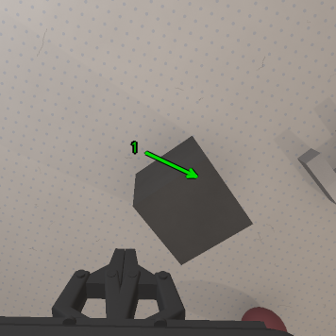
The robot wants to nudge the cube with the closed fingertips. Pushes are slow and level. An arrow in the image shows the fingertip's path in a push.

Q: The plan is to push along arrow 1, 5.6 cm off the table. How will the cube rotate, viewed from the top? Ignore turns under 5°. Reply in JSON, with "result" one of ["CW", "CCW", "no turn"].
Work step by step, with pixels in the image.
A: The push goes from [146, 153] to [195, 176].
In the image, it goes mostly right.
The center of mass is at [187, 195]. Projected to the push's height, it's at [191, 209].
The push's line passes above the center of mass.
Pushing right, above the center of mass, turns it clockwise.
Answer: {"result": "CW"}
